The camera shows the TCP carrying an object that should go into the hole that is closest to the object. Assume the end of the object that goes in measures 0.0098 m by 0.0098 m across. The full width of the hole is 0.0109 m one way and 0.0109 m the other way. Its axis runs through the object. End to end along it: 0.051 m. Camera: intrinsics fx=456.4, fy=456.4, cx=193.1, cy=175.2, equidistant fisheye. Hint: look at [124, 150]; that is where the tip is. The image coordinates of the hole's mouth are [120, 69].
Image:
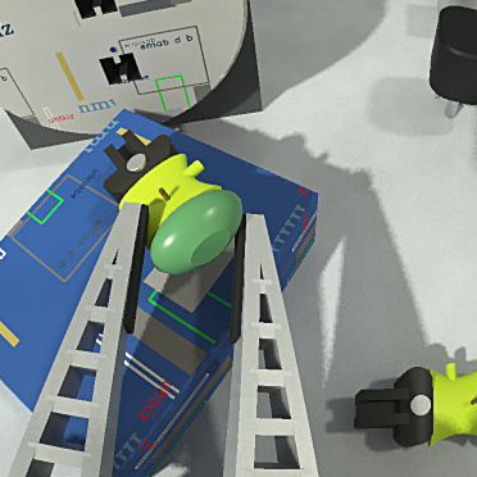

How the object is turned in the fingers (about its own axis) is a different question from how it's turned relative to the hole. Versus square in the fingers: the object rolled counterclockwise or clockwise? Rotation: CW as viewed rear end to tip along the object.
counterclockwise
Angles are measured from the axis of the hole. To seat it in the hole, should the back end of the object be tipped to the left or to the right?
left
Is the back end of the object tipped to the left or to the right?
right
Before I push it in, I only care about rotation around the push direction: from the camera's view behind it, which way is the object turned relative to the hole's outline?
Counterclockwise
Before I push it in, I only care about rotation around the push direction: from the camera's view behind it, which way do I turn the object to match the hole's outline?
Clockwise
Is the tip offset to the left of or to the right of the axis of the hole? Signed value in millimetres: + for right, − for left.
+3.7
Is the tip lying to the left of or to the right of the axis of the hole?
right
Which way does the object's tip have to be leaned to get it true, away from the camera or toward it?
Toward
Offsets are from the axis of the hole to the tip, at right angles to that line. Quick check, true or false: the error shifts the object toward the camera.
False
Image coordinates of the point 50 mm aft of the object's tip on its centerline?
[209, 246]
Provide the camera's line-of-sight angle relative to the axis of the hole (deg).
40°
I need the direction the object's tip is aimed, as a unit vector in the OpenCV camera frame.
[-0.47, -0.45, 0.76]
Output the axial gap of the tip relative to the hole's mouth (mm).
30.8 mm
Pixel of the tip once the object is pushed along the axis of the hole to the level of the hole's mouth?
[130, 81]
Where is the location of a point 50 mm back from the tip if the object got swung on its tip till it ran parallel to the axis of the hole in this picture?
[115, 312]
